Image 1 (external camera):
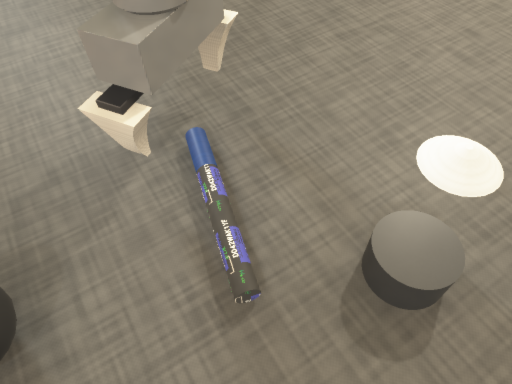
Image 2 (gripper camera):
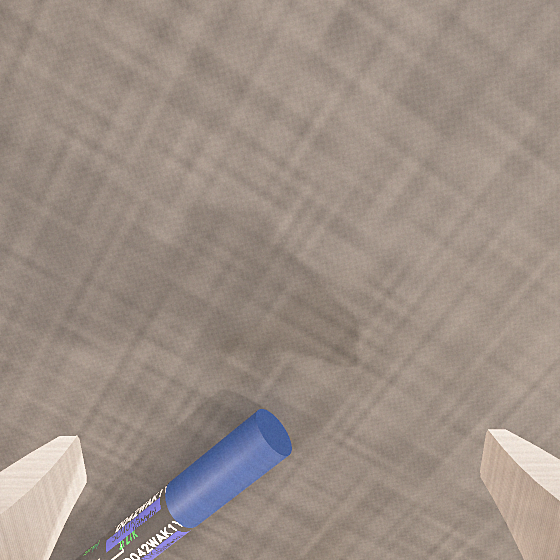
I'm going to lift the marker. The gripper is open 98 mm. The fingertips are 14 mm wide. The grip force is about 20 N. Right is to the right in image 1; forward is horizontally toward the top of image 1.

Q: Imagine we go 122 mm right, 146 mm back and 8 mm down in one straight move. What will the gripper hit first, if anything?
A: The plastic cylinder
